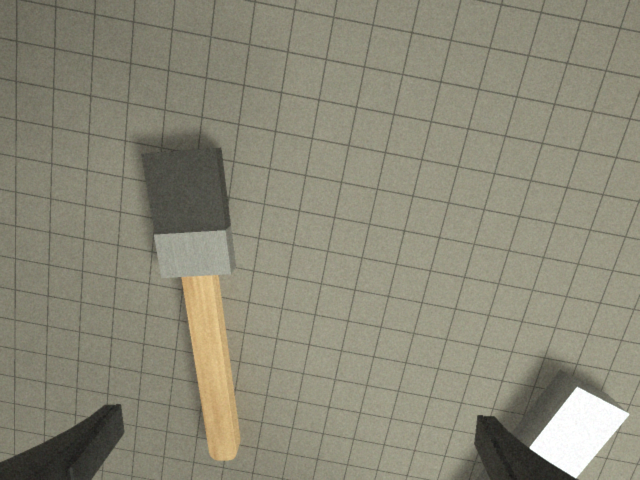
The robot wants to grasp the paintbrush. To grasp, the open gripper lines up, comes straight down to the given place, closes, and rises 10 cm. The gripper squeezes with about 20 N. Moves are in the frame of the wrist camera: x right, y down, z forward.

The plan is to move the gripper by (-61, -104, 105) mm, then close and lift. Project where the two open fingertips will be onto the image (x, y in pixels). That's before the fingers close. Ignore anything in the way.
(103, 155) and (295, 157)

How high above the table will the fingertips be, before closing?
2 mm

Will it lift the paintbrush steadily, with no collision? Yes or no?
Yes
